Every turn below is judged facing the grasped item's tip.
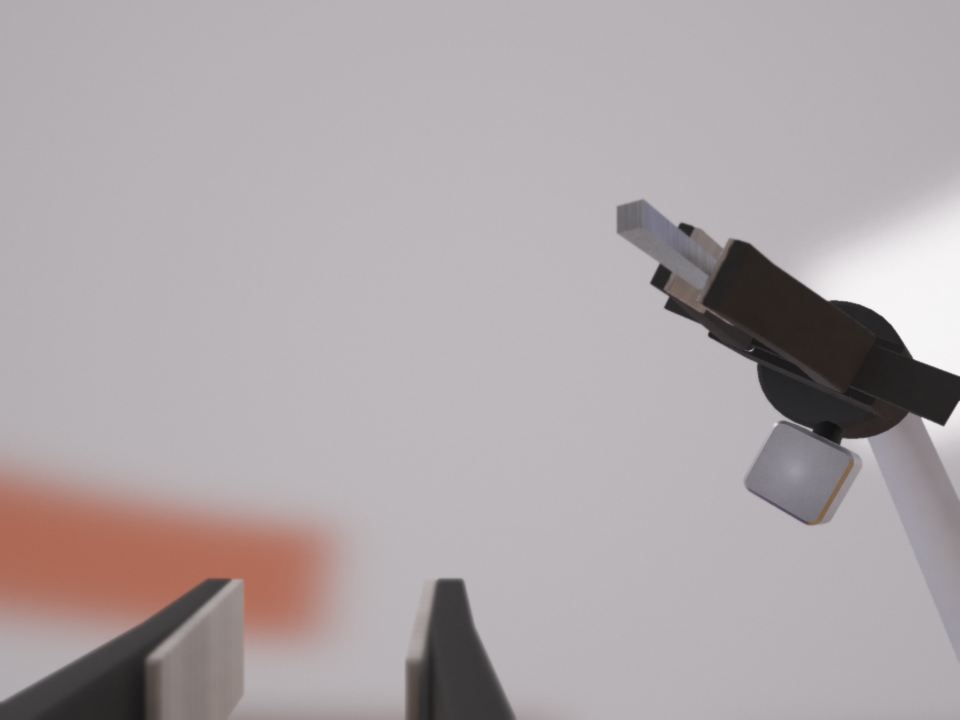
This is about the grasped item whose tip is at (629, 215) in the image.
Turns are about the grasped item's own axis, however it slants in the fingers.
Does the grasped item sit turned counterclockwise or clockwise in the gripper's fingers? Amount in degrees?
Counterclockwise, 30°

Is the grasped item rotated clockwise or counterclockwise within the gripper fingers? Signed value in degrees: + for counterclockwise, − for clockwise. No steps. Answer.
+30

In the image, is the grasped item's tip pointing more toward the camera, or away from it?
Toward
